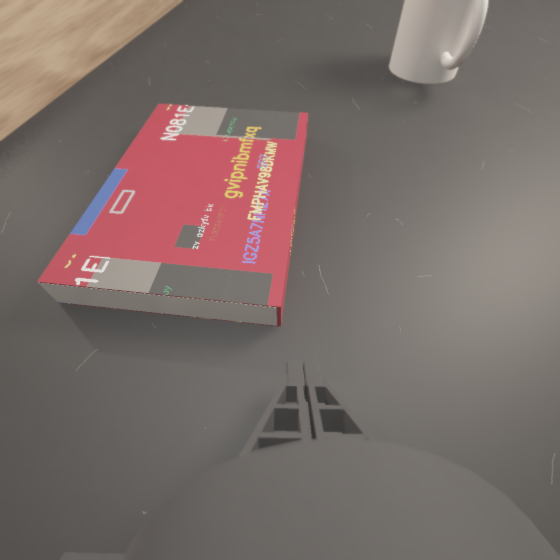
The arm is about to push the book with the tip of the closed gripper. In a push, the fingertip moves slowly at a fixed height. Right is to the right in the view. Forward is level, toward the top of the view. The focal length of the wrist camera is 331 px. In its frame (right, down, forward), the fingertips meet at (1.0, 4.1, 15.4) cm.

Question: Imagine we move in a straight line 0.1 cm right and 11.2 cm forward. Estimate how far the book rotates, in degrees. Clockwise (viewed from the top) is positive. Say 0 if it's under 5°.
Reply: 0
